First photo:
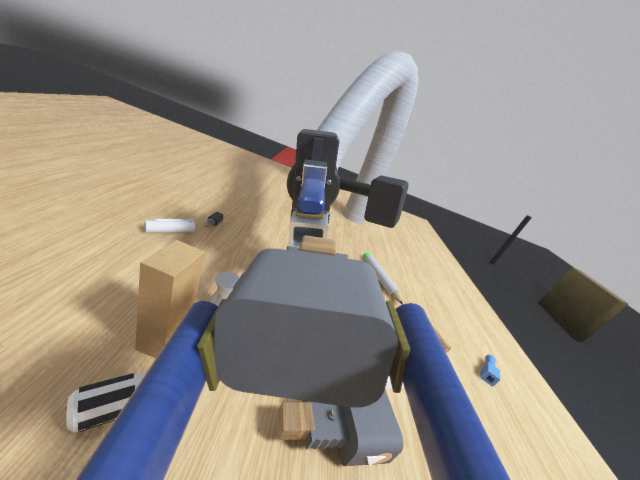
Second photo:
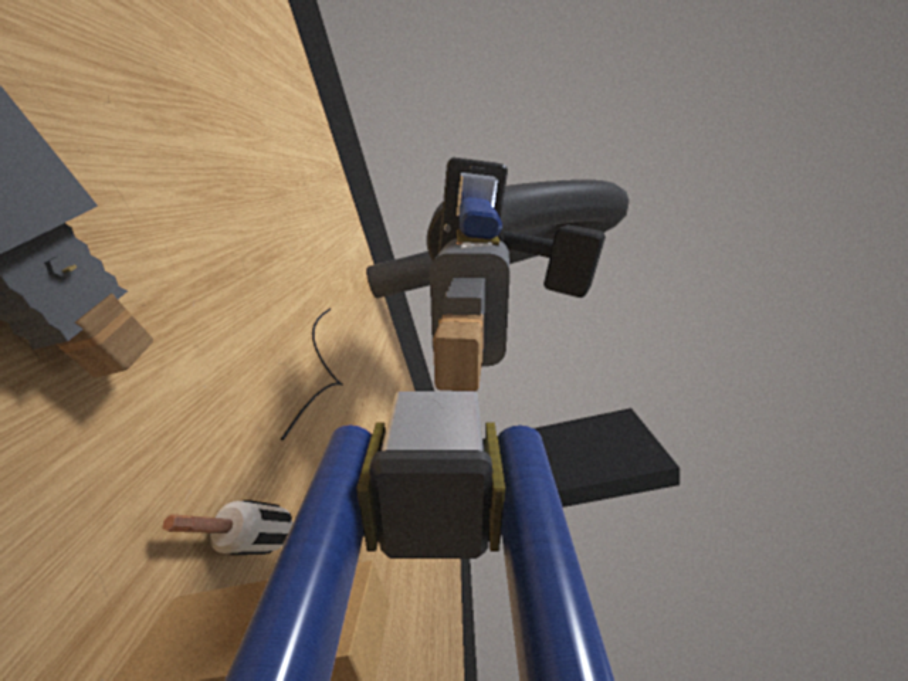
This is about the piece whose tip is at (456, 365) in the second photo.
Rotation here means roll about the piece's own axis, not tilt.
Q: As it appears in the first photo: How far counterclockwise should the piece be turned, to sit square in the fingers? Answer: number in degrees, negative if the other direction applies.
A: 7
